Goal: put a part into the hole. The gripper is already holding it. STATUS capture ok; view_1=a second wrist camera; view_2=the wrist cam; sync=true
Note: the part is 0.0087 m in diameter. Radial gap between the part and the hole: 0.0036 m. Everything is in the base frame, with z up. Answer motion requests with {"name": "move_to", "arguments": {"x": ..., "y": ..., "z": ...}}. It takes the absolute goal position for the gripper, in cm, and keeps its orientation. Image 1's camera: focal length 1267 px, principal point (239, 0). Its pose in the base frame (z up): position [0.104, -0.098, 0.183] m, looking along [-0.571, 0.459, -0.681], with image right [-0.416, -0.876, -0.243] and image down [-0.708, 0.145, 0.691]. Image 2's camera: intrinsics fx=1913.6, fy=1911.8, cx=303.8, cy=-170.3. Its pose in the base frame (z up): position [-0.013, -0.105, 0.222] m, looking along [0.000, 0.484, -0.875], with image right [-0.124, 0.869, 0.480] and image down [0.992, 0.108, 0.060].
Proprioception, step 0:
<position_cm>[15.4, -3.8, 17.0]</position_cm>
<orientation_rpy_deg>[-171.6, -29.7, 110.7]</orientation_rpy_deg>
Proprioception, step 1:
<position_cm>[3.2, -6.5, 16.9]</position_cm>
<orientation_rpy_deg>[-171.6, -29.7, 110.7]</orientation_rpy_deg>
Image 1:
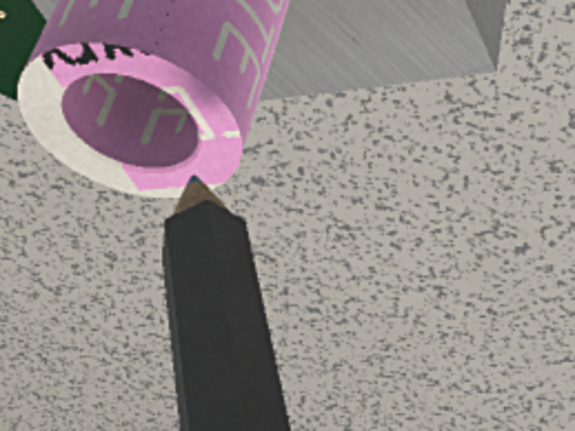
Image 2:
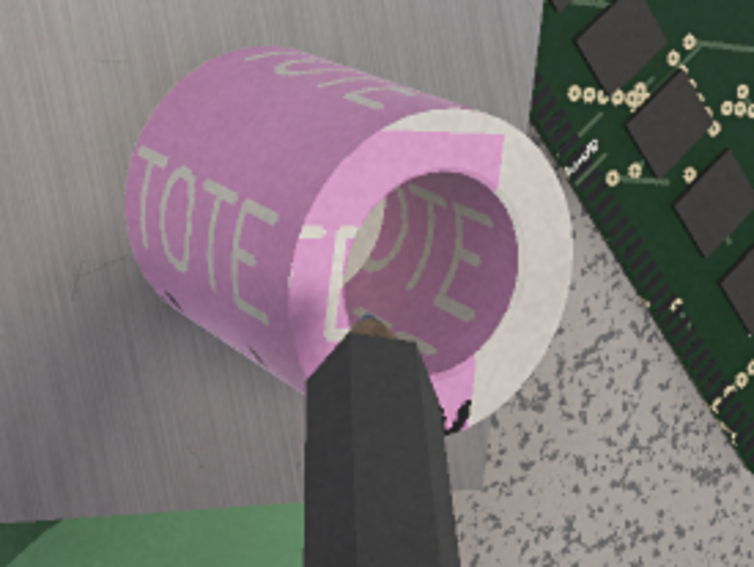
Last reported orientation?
[-171.6, -29.7, 110.7]
